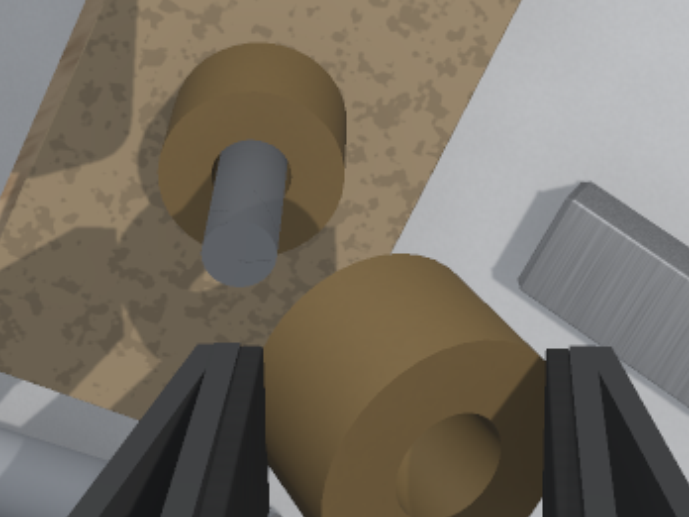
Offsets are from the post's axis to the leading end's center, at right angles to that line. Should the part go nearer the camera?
No
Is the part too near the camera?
Yes
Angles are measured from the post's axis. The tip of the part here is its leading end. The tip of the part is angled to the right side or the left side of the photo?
It is angled to the left side.
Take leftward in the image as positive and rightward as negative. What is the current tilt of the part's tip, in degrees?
27°
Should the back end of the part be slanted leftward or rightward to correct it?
It should be slanted leftward.
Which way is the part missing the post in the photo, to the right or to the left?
It's missing it to the right.
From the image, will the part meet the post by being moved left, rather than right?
Yes
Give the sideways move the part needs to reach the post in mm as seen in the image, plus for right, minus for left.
-13.6 mm
